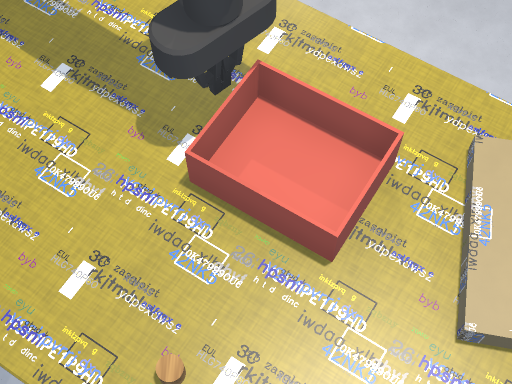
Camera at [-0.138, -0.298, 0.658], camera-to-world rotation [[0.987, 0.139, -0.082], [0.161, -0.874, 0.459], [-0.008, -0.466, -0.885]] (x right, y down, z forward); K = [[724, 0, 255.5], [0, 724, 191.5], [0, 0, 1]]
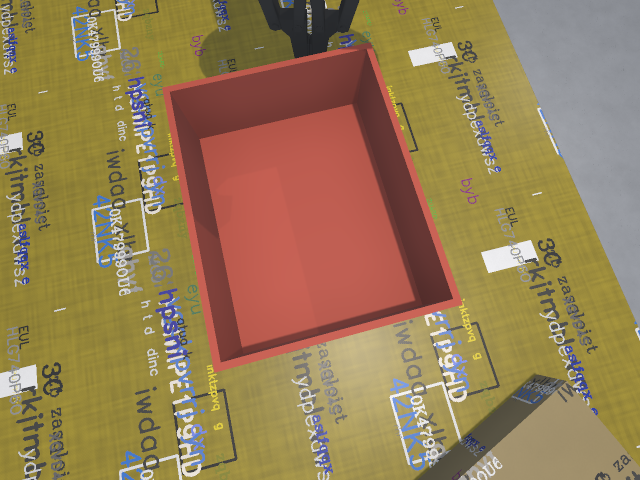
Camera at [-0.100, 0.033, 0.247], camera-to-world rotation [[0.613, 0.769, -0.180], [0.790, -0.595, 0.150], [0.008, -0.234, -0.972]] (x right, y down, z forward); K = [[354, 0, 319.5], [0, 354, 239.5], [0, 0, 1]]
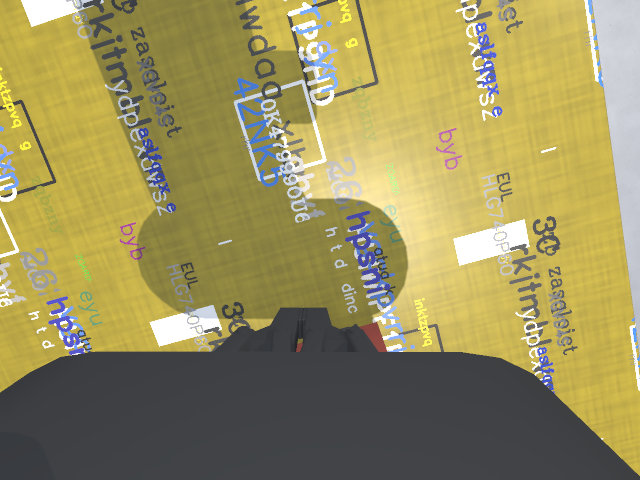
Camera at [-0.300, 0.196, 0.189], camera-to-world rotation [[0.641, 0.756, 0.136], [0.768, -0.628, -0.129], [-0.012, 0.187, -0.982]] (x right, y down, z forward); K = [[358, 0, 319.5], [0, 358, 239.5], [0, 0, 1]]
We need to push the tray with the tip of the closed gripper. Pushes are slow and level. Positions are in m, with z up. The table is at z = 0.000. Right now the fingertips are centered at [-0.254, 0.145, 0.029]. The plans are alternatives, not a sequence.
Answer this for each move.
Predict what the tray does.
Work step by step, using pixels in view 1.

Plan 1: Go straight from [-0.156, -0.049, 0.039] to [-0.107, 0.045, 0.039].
Center of mass: [293, 161]
Path: [286, 266] to [349, 184]
Looking along the push, its line passes 0.064 m right of the center of mass.
Pushing on the right turns it counterclockwise.
Answer: It slides, and turns counterclockwise by about 35° (seen from above).

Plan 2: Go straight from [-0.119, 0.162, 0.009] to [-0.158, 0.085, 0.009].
Center of mass: [293, 161]
Path: [347, 102] to [301, 157]
The line of the push goes through the center of mass.
That leaves almost no lever to turn it.
Answer: It slides along with almost no turn.
